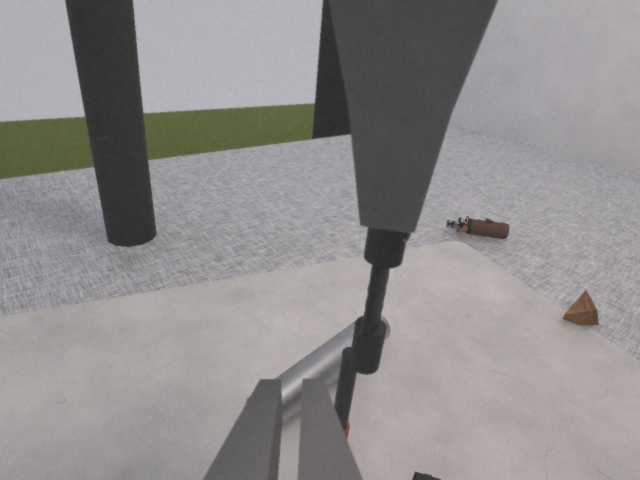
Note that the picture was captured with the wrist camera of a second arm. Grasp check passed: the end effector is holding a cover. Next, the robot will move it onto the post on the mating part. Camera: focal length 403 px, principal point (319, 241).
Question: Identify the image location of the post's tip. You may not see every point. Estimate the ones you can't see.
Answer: (351, 353)

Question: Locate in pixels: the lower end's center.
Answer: (364, 363)

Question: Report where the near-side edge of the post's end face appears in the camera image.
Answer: (349, 359)

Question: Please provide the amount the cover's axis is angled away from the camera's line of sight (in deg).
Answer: 46

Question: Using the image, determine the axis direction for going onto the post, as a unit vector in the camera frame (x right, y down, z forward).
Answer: [-0.09, 0.87, 0.48]

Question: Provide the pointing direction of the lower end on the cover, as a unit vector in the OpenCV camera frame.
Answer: [-0.08, 0.88, 0.47]

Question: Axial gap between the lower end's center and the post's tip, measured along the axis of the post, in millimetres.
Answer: 1.3 mm

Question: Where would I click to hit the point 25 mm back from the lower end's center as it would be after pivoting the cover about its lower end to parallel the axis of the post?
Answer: (373, 315)

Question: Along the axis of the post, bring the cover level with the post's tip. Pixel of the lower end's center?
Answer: (363, 366)

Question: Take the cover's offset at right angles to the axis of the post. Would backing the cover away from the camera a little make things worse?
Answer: No

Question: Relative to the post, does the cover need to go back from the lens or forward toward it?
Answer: Back from the lens, 5.8 mm.

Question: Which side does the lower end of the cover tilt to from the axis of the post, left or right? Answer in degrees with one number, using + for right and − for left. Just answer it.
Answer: 0
